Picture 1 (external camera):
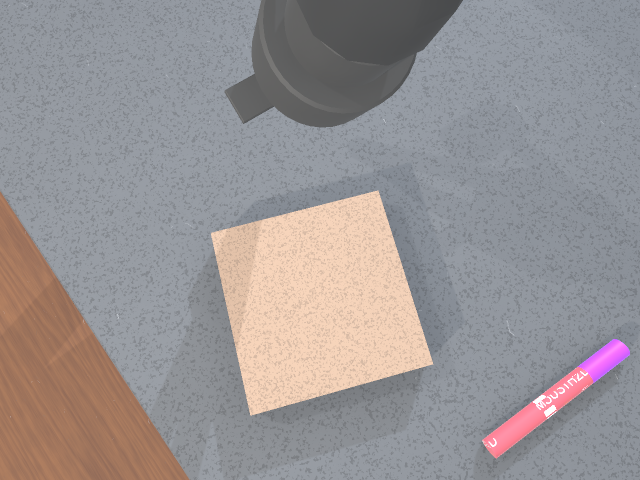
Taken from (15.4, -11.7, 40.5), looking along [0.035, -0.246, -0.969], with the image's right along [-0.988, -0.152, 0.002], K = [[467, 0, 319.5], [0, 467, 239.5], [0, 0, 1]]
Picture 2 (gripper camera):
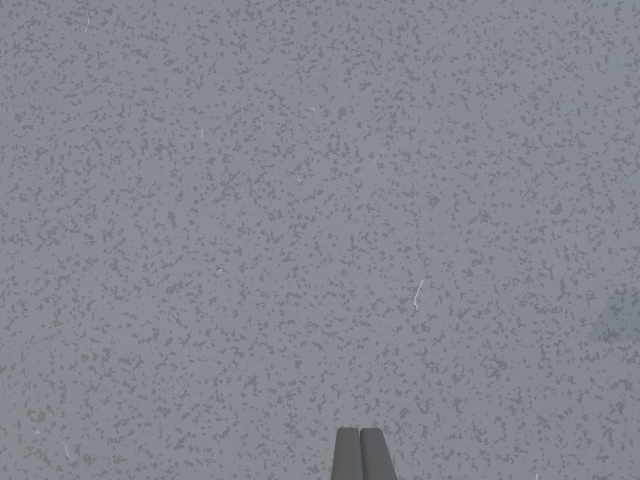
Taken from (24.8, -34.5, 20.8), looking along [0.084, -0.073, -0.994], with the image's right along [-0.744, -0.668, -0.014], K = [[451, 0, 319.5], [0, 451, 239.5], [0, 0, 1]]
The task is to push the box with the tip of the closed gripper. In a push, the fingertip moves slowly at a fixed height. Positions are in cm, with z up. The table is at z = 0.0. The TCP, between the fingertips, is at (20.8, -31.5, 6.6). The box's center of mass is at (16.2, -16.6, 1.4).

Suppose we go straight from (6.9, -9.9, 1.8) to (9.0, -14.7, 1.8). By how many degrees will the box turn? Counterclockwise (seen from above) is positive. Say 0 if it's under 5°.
14
